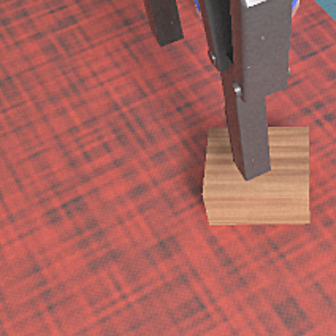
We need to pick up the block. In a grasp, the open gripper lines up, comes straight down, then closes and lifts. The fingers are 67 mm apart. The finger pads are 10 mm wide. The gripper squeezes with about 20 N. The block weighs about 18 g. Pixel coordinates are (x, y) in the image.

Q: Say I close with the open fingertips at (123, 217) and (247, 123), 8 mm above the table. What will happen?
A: A finger catches its edge, and pushes it aside.
